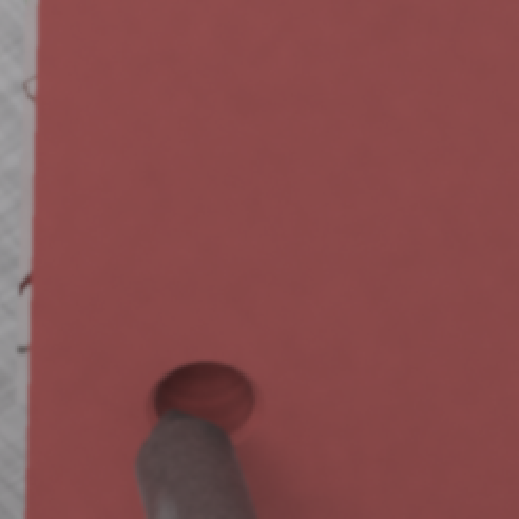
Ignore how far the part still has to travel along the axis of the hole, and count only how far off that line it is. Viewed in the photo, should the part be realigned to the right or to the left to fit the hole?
Right

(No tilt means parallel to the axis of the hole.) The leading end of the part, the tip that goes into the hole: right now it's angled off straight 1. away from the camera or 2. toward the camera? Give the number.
1

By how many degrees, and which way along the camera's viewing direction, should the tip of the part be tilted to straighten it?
2.9° toward the camera

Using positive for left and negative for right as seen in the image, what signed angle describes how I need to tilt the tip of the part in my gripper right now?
-9.5°

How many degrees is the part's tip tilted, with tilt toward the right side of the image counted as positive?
-9.5°

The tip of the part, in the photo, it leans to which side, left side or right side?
left

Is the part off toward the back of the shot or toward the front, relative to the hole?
Toward the back
